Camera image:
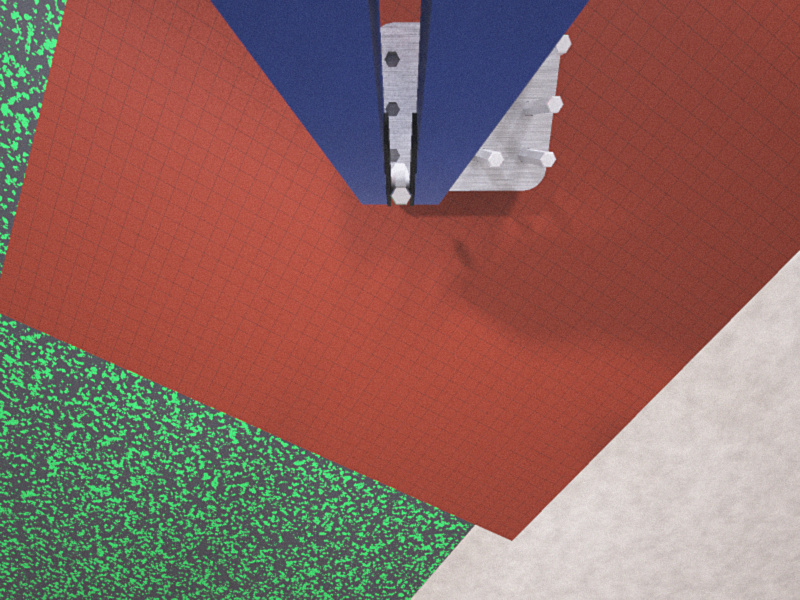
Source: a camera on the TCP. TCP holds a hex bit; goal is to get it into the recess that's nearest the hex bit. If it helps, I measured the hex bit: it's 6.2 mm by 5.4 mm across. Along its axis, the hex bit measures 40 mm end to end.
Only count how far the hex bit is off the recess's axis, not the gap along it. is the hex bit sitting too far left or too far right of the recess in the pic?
too far right
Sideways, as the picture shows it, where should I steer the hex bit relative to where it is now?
Further left
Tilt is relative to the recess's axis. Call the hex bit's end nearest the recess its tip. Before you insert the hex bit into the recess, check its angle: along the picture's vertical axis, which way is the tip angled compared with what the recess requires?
Up
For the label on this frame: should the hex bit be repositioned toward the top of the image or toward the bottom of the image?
Top
